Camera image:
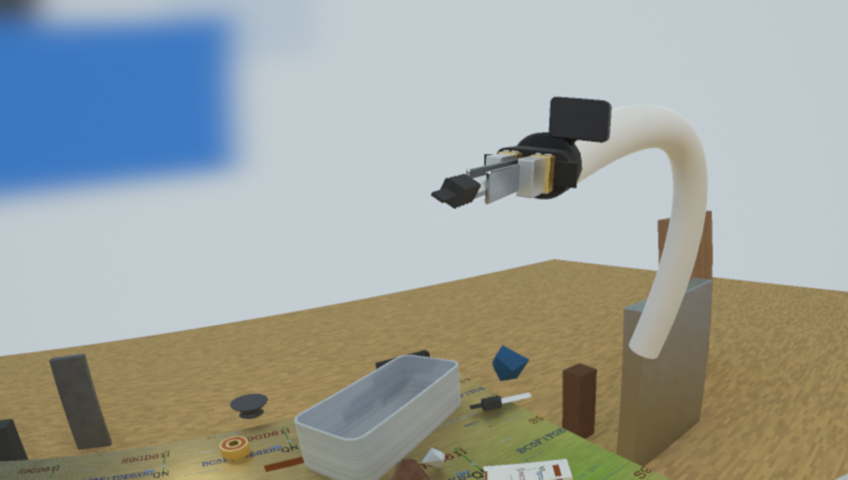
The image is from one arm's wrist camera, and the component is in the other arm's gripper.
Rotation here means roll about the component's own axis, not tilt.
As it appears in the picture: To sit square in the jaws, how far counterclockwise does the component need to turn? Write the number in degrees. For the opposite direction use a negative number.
26
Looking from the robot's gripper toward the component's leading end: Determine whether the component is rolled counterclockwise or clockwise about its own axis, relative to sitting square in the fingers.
counterclockwise
